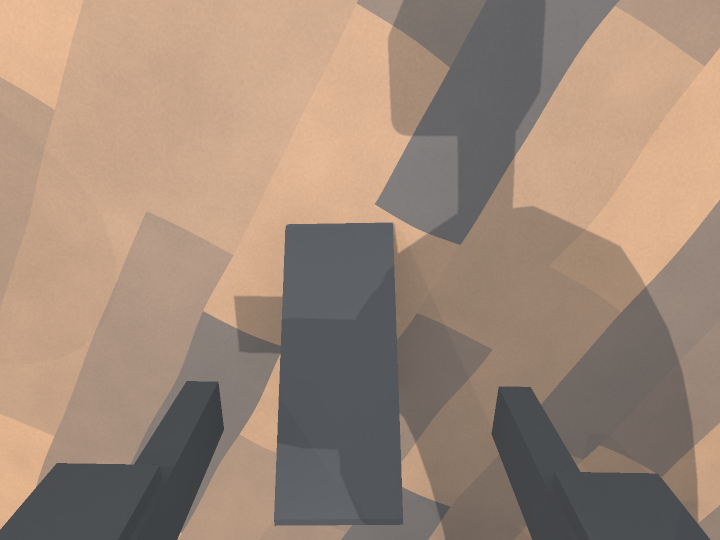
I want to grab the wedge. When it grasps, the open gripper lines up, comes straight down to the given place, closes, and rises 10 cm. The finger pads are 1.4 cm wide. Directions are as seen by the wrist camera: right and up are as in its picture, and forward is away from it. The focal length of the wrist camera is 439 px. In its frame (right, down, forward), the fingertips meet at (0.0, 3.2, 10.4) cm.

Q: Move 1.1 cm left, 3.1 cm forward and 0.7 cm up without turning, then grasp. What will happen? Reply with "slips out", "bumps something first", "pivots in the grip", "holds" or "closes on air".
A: holds
